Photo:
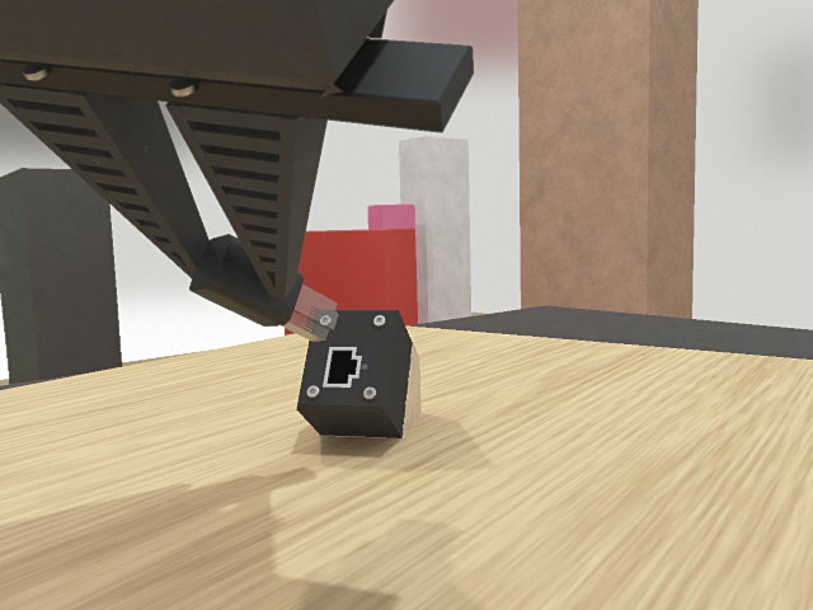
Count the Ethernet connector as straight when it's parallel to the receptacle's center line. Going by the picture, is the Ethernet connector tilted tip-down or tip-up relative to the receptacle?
tip-down

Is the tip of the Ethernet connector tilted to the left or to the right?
The tip is tilted to the right.

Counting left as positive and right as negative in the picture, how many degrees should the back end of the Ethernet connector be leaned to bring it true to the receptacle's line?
-32°

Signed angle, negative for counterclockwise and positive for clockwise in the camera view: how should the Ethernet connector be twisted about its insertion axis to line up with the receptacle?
-12°

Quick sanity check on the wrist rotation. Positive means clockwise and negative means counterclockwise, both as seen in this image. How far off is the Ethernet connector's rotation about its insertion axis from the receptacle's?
12°

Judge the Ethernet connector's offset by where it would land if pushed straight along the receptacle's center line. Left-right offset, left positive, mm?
-4.6 mm

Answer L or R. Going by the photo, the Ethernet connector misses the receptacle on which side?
R

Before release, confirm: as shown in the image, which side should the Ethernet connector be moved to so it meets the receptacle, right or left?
Left
